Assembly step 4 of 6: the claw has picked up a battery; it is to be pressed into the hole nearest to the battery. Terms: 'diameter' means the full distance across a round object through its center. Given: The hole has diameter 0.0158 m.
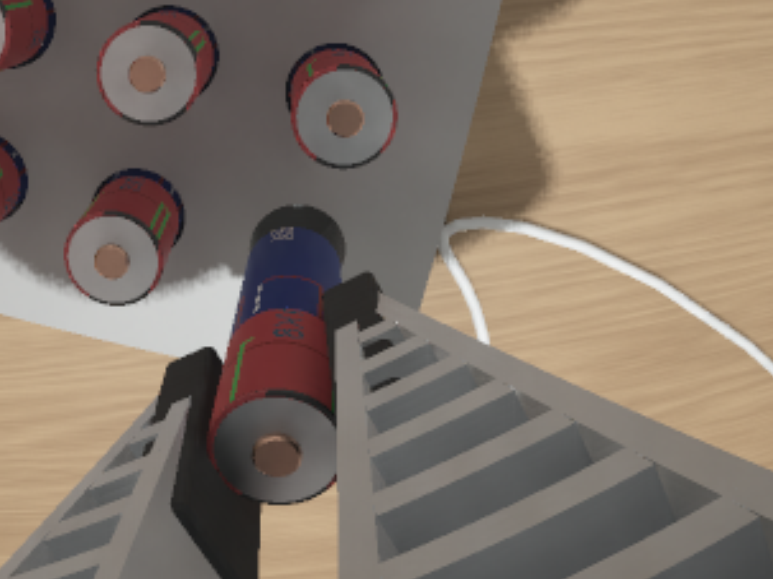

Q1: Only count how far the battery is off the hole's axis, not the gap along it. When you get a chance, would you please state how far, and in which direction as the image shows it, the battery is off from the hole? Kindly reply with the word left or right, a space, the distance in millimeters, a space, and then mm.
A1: left 0.7 mm

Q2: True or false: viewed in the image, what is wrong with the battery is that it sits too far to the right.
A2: False

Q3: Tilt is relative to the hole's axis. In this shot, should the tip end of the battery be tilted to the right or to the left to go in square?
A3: It should be tilted to the left.

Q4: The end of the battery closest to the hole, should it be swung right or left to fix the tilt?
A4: It should be swung left.
